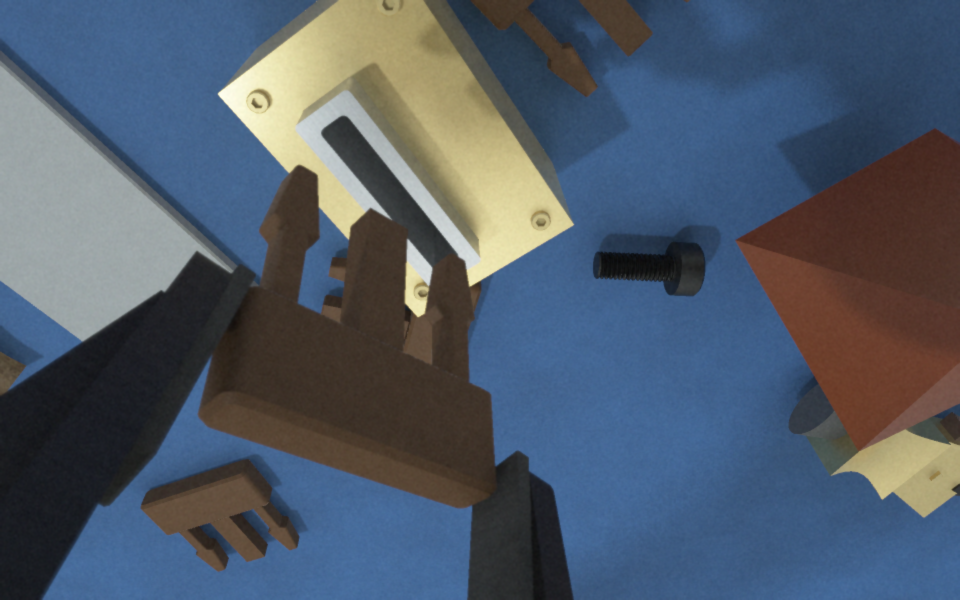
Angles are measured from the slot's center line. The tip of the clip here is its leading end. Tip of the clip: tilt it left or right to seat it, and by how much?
Right by 2.8°

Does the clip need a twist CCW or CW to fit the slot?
It needs a 14.4° twist CW.

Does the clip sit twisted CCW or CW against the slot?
It sits twisted 14.4° CCW.

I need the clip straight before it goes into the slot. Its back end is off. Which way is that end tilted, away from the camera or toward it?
Away from the camera.

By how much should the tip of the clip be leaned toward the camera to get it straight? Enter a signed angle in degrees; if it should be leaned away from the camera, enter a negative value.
-17.1°

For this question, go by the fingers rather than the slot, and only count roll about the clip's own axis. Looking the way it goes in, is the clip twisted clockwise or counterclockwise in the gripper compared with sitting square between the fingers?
It's twisted clockwise in the gripper.

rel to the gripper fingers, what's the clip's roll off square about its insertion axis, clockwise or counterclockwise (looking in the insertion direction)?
clockwise

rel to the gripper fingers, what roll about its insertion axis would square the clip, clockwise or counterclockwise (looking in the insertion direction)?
counterclockwise

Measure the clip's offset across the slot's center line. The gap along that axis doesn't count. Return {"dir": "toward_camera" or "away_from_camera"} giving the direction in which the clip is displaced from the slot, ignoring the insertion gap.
{"dir": "toward_camera"}

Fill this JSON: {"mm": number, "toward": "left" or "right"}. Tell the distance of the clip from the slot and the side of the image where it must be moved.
{"mm": 1.9, "toward": "right"}

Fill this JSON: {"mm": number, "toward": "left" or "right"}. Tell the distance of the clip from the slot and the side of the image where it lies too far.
{"mm": 1.9, "toward": "left"}

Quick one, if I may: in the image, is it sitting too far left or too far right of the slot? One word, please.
left
